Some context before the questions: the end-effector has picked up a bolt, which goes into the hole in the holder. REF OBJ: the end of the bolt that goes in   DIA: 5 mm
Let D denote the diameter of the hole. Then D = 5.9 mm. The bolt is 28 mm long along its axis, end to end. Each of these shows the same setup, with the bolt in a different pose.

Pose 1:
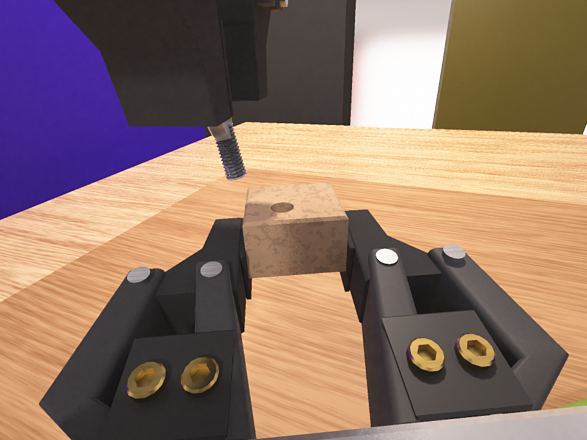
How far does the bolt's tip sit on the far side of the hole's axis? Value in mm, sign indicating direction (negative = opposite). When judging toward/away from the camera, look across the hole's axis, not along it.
-1.1
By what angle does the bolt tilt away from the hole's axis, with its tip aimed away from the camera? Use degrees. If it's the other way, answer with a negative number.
-5.0
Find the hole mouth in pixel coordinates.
[282, 207]
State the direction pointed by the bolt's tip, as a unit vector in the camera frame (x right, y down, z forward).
[0.21, 0.89, 0.41]
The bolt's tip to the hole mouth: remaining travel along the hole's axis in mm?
9.4 mm

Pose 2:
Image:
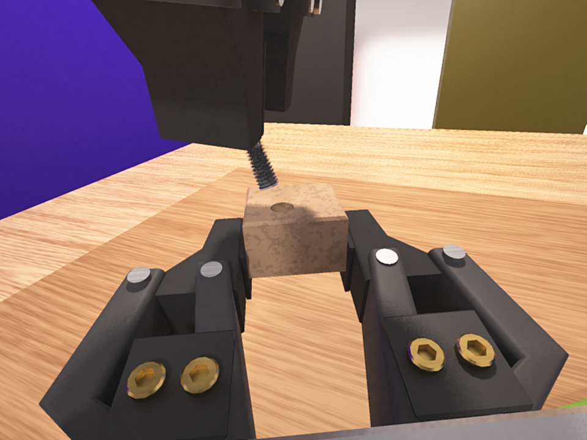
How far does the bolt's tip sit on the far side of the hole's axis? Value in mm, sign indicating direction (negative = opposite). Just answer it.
-6.2
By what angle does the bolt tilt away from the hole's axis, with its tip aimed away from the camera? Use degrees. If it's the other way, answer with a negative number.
-12.8
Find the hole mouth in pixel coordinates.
[282, 207]
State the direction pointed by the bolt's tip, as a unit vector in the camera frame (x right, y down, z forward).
[0.35, 0.90, 0.27]
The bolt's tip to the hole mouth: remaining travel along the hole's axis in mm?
8.4 mm

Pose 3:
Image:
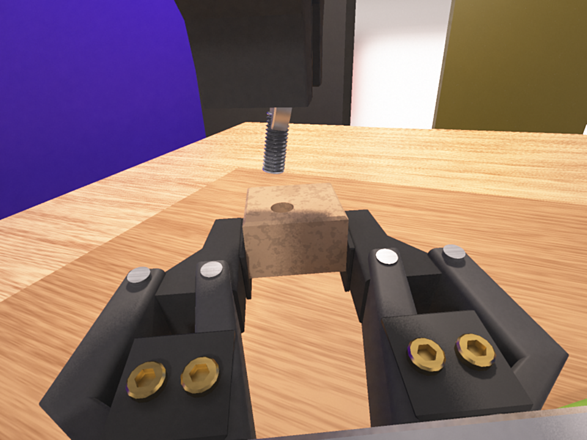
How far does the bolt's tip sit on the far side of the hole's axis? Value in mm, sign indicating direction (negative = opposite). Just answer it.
-6.5
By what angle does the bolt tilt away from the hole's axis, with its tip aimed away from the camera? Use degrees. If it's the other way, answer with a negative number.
-2.7
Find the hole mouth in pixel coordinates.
[282, 207]
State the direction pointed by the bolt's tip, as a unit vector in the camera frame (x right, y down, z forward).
[-0.12, 0.90, 0.42]
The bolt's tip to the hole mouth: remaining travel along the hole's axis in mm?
12.1 mm

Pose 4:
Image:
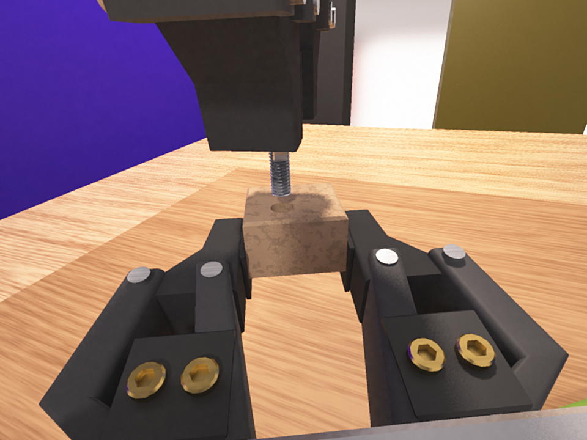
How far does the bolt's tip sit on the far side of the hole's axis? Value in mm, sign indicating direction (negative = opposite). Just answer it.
0.0
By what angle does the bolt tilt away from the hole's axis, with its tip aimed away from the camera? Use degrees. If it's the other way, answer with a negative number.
0.0
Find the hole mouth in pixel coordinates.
[282, 207]
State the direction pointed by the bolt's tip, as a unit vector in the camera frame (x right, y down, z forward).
[0.03, 0.88, 0.48]
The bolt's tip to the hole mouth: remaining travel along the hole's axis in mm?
3.9 mm

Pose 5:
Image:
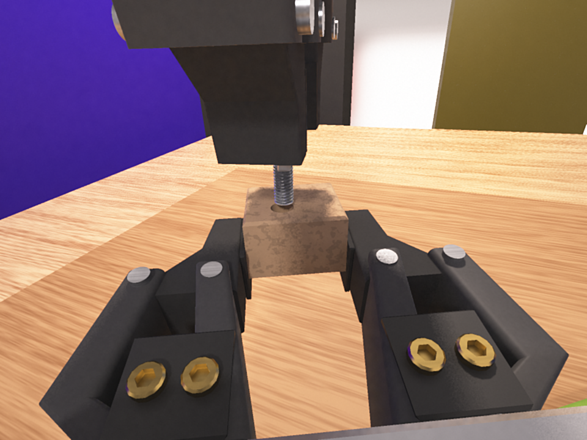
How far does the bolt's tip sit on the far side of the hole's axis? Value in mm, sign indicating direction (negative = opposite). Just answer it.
1.0
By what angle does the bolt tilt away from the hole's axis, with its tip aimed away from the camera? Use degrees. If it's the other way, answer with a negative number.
0.2
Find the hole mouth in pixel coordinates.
[282, 207]
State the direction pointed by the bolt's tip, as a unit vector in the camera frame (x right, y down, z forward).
[0.01, 0.88, 0.48]
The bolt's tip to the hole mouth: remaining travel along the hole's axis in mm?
1.1 mm

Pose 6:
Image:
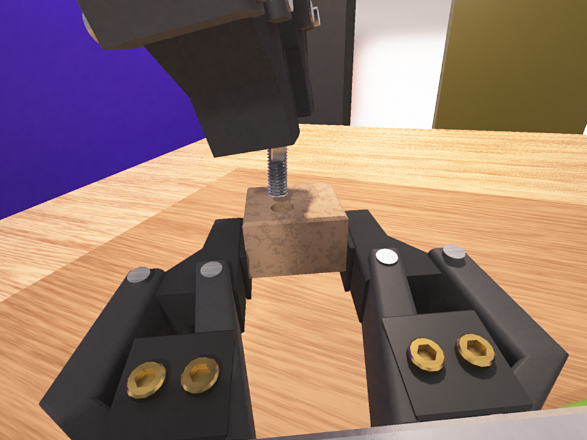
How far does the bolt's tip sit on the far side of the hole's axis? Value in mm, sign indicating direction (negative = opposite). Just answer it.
1.2
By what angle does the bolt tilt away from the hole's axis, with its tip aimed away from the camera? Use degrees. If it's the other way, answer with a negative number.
-4.7
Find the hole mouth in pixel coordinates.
[282, 207]
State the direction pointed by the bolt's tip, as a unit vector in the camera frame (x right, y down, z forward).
[-0.01, 0.92, 0.40]
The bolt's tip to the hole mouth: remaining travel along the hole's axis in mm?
3.1 mm

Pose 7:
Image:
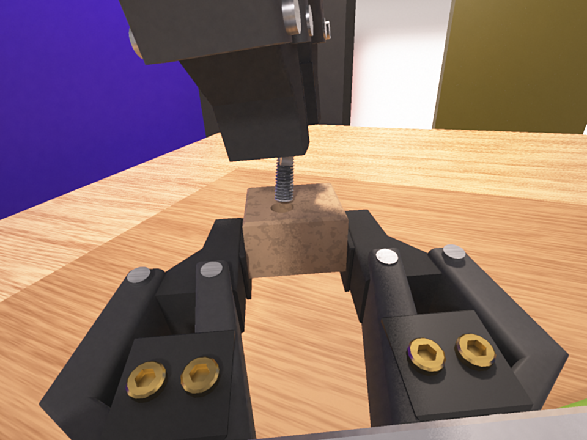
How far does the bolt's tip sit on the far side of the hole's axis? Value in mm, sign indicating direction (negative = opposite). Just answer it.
2.9
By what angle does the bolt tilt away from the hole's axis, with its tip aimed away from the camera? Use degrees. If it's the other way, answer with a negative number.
-12.8
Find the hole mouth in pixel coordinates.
[282, 207]
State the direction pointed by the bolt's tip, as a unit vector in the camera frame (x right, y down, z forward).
[-0.05, 0.96, 0.27]
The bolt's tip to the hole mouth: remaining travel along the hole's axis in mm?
0.7 mm

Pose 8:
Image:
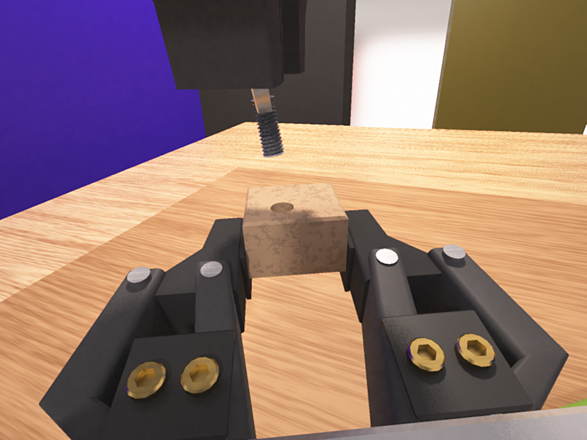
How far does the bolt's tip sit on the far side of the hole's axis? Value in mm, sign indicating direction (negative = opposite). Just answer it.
-4.2
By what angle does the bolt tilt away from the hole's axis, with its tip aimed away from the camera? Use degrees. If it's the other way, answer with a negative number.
-7.0
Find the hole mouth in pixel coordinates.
[282, 207]
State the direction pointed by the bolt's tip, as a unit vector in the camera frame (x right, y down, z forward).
[0.18, 0.91, 0.37]
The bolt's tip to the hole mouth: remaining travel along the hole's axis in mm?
14.9 mm
